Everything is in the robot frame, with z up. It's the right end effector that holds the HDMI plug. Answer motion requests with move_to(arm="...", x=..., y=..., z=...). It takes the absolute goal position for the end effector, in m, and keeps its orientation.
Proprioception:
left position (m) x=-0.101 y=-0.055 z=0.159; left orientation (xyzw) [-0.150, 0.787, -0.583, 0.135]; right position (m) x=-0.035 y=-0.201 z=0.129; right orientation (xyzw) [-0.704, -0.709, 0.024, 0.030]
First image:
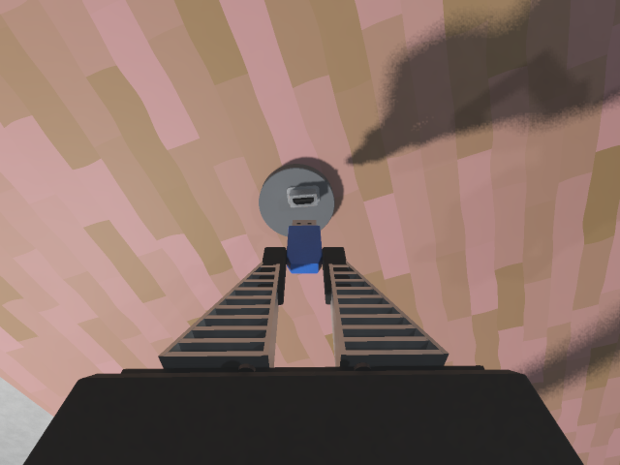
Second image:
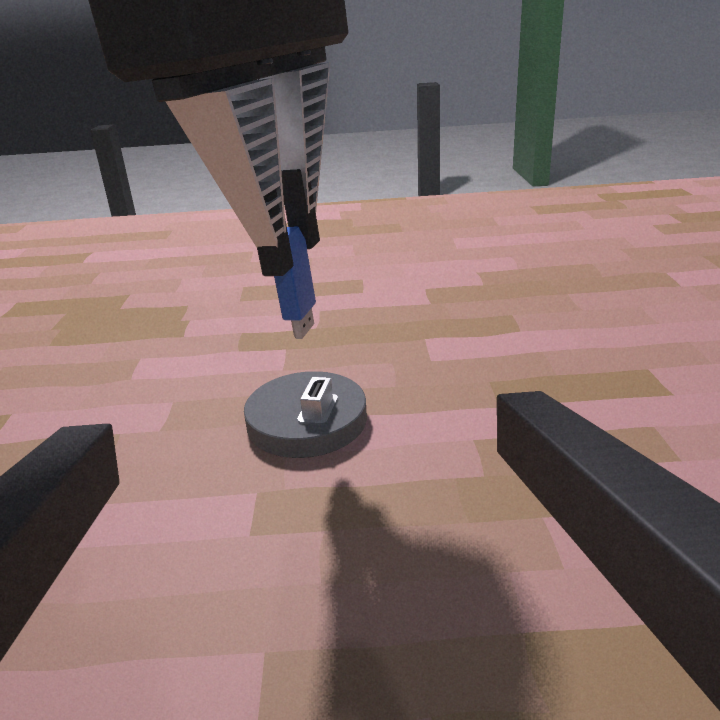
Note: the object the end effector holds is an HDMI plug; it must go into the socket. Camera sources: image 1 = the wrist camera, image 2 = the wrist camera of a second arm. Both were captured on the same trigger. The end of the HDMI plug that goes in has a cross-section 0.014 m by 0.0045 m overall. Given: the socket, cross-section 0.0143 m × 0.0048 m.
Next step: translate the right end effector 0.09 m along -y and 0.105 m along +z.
move_to(arm="right", x=-0.035, y=-0.291, z=0.234)
